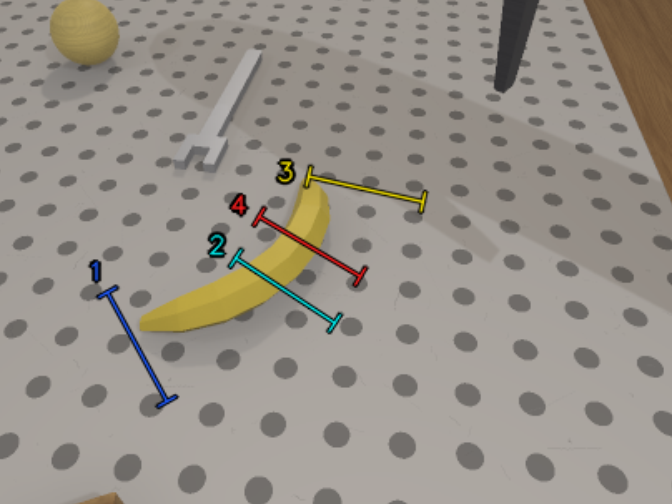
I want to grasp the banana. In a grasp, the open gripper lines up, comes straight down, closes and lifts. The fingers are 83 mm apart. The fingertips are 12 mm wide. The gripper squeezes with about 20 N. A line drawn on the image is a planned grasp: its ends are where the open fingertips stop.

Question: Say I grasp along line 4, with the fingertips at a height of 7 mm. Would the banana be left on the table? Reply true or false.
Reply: false
